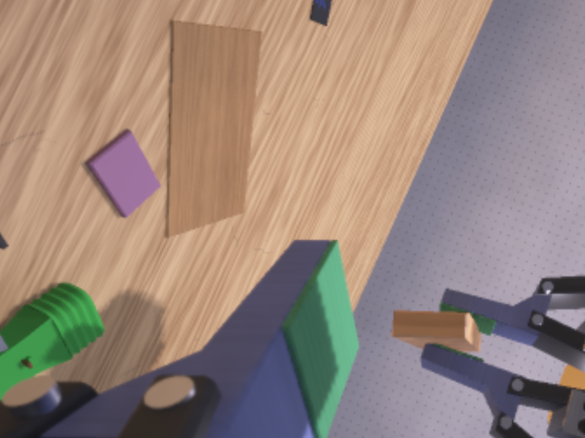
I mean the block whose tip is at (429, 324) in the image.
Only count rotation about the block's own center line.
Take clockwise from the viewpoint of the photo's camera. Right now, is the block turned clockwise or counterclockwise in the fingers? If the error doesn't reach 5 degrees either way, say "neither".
Counterclockwise
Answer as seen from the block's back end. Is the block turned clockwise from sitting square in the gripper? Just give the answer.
Yes
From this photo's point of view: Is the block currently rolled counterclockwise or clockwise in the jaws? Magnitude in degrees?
15 degrees counterclockwise
